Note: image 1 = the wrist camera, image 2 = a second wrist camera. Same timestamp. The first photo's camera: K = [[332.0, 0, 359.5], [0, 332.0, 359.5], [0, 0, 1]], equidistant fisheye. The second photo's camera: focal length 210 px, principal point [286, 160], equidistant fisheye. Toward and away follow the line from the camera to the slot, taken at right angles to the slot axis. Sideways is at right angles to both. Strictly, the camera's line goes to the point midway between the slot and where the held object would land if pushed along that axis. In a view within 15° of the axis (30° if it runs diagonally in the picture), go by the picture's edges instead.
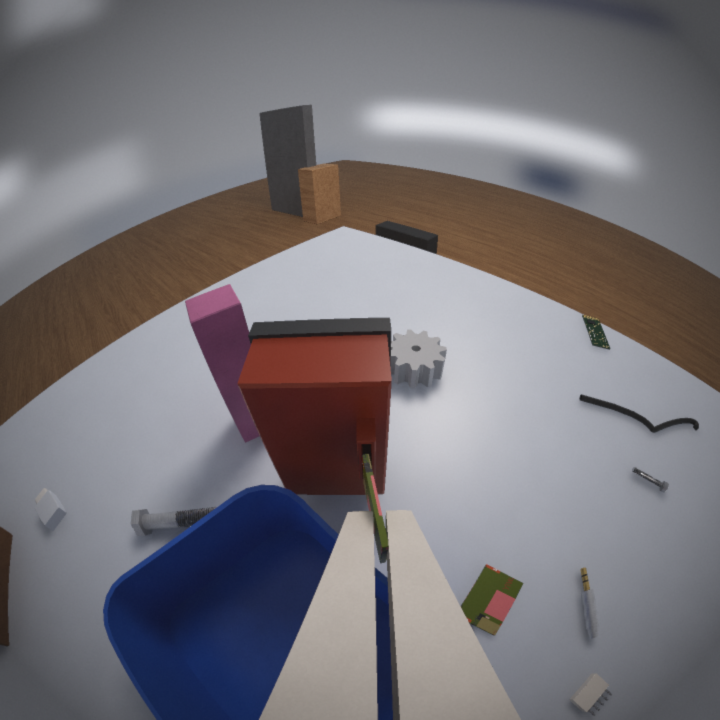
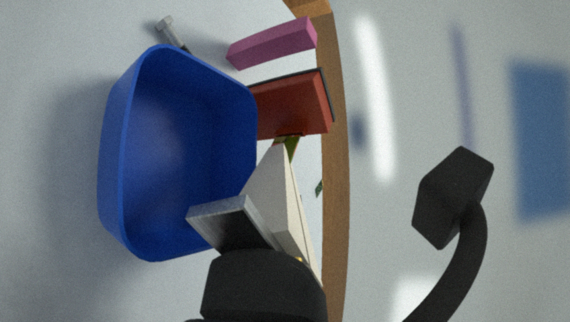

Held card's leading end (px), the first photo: [365, 470]
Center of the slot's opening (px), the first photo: [366, 462]
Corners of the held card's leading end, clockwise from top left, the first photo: [362, 454], [368, 453], [369, 483], [363, 484]
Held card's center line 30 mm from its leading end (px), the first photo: [383, 550]
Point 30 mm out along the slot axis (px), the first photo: [368, 542]
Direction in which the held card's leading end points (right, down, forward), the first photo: [-0.17, -0.68, 0.72]
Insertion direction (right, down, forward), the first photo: [0.00, -0.68, 0.74]
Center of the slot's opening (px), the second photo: [289, 135]
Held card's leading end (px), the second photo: [287, 136]
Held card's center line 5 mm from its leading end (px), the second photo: [285, 140]
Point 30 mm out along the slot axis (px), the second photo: [276, 156]
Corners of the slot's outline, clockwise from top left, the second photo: [275, 135], [302, 132], [303, 135], [277, 138]
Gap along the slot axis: 3.0 mm
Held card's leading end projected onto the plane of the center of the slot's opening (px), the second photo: [288, 135]
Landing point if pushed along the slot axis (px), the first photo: [365, 463]
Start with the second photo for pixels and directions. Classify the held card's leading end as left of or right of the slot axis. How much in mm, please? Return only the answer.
Left, 0.5 mm
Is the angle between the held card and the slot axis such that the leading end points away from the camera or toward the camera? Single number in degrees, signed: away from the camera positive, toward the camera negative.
-8
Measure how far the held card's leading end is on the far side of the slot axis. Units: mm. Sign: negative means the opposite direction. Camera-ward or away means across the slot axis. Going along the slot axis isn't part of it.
0.0
